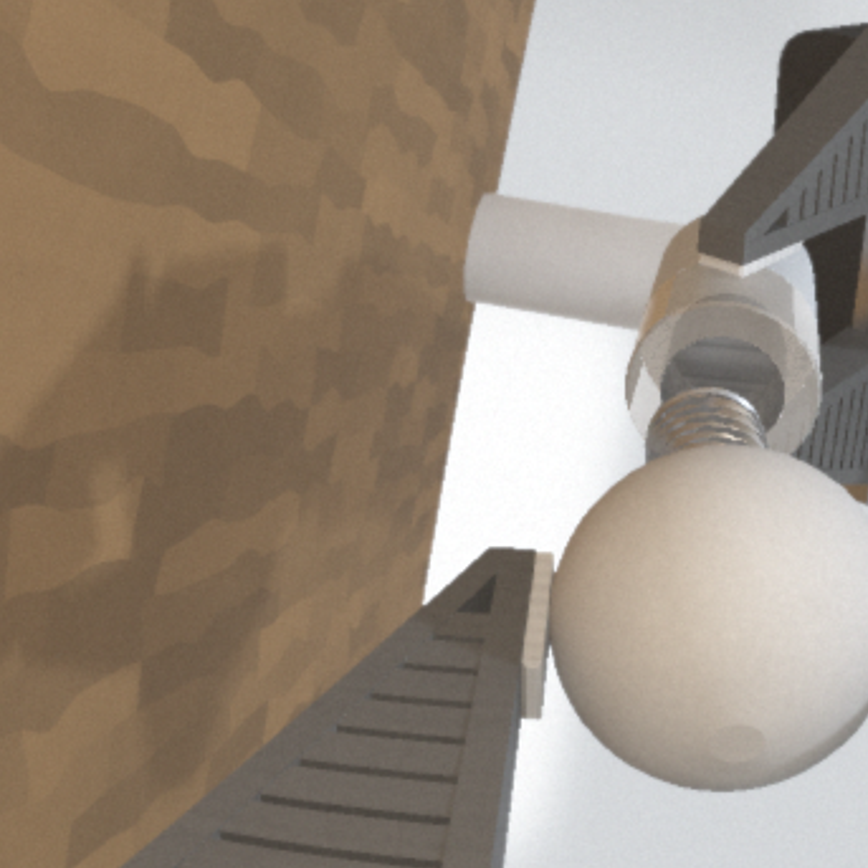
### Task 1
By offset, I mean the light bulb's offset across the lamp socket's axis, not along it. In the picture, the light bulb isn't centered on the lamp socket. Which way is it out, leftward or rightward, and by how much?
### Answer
Leftward, 1.4 mm
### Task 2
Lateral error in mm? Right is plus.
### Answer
-1.4 mm
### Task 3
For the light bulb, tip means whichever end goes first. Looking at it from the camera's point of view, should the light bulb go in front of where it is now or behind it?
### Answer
front
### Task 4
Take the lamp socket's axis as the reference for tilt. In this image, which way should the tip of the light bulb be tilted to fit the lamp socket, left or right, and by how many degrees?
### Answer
Right, 8 degrees
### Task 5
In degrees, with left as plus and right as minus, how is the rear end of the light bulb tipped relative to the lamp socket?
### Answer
-8°
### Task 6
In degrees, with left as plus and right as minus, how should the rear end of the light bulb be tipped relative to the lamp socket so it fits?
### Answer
+8°
